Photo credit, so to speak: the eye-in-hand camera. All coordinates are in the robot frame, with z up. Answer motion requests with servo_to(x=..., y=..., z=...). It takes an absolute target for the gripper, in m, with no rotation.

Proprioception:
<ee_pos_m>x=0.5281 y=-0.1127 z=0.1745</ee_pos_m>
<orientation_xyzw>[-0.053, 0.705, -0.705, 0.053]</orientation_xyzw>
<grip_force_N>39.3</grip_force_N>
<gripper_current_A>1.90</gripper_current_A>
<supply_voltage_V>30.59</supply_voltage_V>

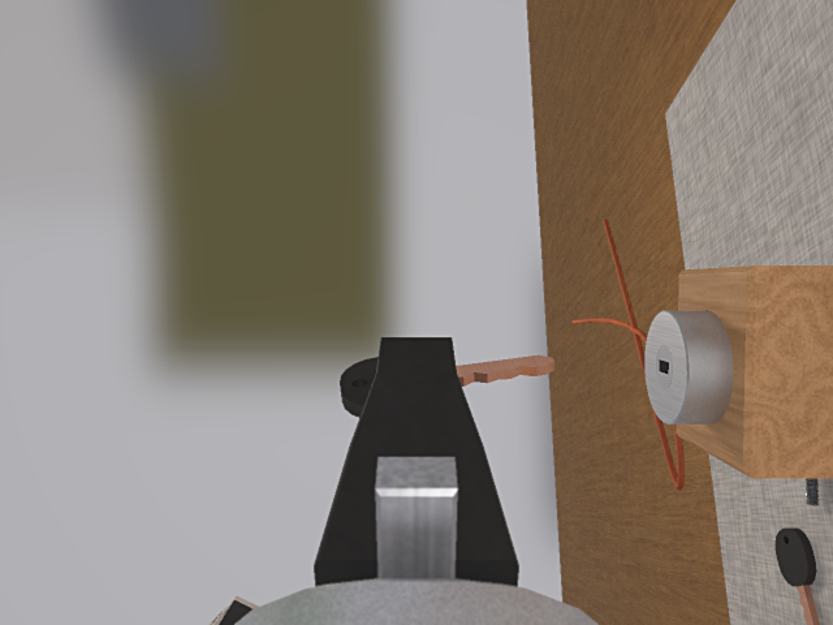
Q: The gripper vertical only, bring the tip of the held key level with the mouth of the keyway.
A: servo_to(x=0.5281, y=-0.1127, z=0.1414)
